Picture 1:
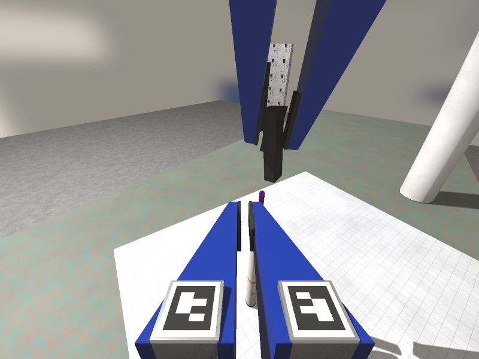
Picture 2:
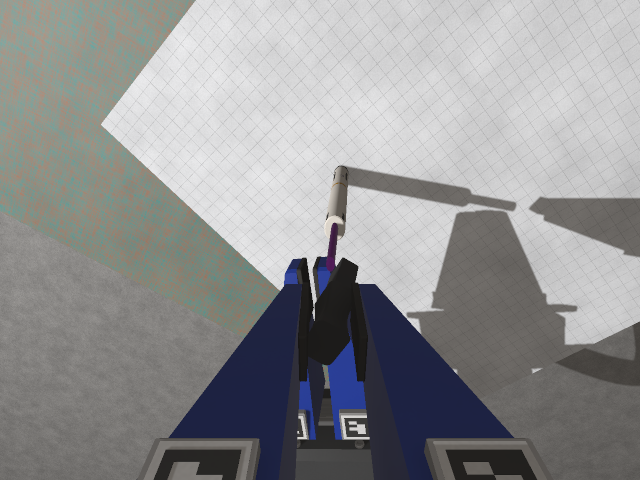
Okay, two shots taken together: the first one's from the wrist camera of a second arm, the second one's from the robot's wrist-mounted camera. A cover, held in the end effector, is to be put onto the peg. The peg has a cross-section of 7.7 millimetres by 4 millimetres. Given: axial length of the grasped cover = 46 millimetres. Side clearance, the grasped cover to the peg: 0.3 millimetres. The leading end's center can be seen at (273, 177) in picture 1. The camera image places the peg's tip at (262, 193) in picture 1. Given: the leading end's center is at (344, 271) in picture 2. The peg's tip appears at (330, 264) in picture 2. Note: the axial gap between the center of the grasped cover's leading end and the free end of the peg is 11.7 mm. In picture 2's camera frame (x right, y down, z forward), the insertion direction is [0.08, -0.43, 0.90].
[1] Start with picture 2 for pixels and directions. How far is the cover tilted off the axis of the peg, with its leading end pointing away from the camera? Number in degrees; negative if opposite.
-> -1

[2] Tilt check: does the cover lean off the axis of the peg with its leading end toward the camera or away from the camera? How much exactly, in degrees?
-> toward, 1°
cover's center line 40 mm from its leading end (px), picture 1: (273, 119)
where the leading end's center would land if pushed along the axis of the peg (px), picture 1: (271, 191)
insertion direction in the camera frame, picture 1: [-0.02, 0.85, 0.53]
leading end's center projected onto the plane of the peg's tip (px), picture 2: (344, 258)

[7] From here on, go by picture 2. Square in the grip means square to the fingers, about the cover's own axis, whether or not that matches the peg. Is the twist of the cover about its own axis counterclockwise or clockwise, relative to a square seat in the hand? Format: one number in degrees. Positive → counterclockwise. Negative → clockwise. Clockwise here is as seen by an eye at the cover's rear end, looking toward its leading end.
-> -28

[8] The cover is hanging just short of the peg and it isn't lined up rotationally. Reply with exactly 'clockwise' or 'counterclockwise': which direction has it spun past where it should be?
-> clockwise

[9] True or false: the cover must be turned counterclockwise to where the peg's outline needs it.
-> True
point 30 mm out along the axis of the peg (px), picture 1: (266, 155)
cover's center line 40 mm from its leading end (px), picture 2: (327, 331)

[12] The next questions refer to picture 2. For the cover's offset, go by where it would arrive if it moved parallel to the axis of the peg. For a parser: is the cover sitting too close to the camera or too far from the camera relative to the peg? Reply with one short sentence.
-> It is too close to the camera.

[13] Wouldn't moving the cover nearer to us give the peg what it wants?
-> No
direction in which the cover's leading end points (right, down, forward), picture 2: [0.20, -0.43, 0.88]
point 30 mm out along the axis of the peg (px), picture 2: (325, 302)

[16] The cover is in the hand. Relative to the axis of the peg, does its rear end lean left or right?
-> left

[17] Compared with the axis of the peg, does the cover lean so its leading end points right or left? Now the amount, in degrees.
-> right, 6°

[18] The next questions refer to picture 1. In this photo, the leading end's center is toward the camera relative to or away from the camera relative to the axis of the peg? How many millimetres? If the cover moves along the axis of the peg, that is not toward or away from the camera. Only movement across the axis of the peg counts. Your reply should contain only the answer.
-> away, 4 mm

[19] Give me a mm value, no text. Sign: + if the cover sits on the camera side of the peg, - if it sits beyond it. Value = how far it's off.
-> -4
